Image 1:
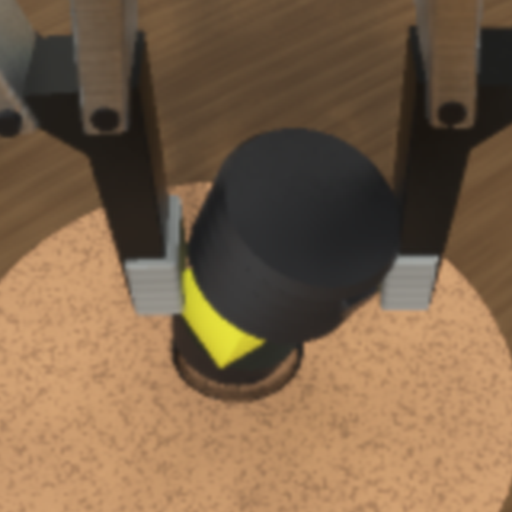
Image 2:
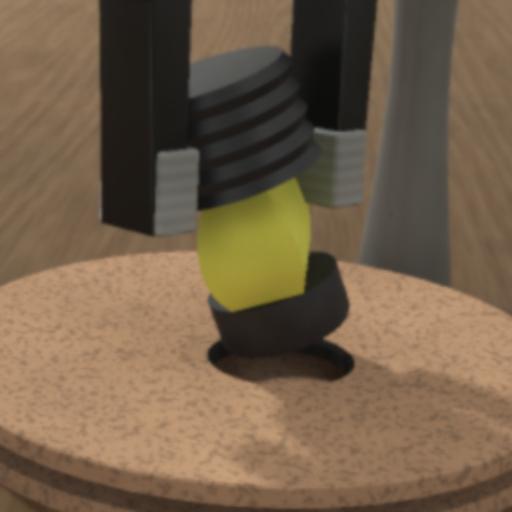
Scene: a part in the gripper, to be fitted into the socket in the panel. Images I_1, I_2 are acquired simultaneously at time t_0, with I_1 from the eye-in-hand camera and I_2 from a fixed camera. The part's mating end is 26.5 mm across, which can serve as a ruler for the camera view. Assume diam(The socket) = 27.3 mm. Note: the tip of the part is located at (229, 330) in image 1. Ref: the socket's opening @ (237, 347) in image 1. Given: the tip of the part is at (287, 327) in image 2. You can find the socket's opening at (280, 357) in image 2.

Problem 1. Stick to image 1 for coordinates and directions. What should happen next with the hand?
Swing the part's upper end 15 degrees left and 14 degrees away from the camera, pivoting on its tip. Shift the part 1.6 mm right. Then push it straight in.
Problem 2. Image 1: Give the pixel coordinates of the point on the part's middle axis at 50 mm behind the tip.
(307, 214)
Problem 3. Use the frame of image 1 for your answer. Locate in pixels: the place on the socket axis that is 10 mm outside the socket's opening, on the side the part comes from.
(237, 318)
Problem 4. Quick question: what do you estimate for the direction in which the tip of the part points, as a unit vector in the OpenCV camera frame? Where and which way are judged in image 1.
[-0.29, 0.31, 0.90]
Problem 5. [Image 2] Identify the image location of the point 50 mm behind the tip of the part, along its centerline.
(208, 93)
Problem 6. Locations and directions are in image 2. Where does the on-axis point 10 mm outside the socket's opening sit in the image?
(283, 310)
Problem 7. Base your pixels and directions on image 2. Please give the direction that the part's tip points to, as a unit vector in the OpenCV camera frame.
[0.32, 0.91, 0.27]
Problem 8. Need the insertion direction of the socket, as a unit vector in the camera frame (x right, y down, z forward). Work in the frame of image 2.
[-0.03, 0.96, 0.28]
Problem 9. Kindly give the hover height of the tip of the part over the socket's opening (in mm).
6.0 mm
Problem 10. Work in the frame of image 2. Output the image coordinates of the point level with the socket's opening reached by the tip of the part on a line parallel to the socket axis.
(285, 355)
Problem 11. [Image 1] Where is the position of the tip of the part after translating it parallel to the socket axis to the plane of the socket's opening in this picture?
(229, 348)
